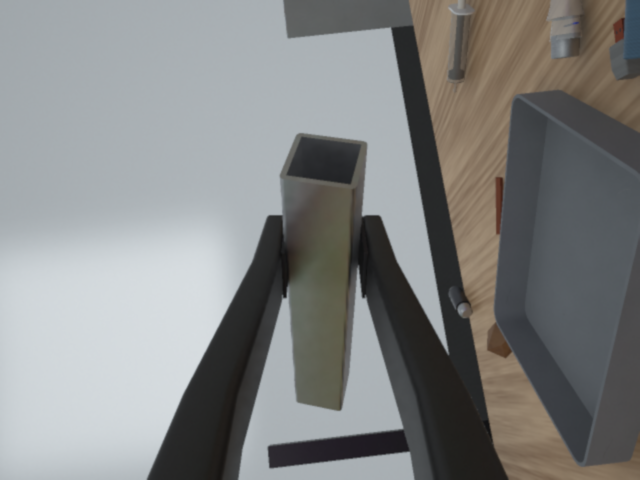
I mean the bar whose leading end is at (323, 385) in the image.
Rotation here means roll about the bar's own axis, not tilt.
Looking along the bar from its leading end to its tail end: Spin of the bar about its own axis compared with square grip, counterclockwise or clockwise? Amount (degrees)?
12° counterclockwise

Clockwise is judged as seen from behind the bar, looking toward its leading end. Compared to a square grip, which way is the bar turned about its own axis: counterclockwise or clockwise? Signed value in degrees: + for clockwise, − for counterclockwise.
12
